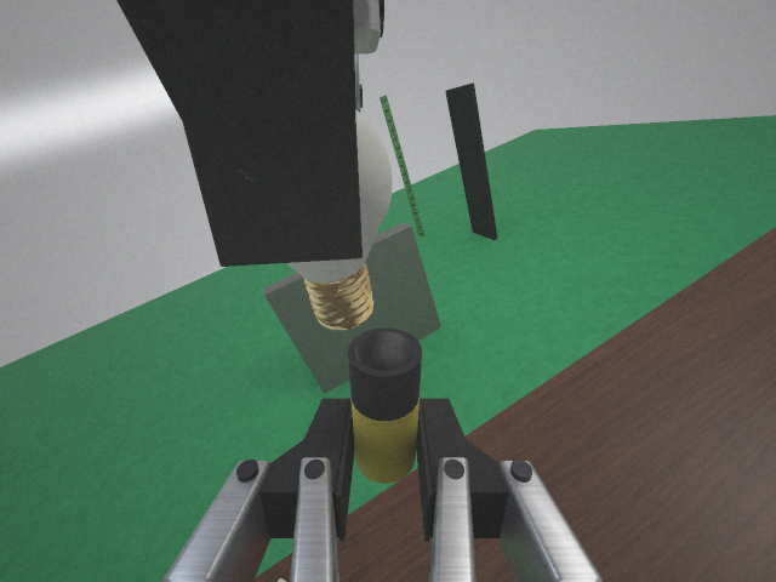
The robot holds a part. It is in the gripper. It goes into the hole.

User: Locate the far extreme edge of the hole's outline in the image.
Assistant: (382, 331)

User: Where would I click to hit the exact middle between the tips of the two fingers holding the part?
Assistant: (311, 229)

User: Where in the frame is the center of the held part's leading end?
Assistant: (345, 310)

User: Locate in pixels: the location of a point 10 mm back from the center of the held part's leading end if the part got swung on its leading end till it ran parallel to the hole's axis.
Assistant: (342, 272)

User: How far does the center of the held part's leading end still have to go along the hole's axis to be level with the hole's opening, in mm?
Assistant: 12.2 mm

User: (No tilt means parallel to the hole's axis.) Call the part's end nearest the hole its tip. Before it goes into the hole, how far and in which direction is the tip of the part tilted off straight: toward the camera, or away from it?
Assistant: 10° away from the camera

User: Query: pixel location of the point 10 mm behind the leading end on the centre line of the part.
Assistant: (336, 276)

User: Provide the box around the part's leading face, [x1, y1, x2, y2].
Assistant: [316, 292, 373, 331]

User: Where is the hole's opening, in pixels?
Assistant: (384, 349)

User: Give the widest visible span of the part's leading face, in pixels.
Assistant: 58 px

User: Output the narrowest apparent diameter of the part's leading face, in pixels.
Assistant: 37 px

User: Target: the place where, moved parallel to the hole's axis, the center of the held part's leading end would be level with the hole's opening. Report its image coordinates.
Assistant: (348, 351)

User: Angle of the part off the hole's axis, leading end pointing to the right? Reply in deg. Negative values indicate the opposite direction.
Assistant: +7

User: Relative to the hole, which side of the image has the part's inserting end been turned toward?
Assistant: Right

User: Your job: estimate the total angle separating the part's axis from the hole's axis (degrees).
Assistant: 12°
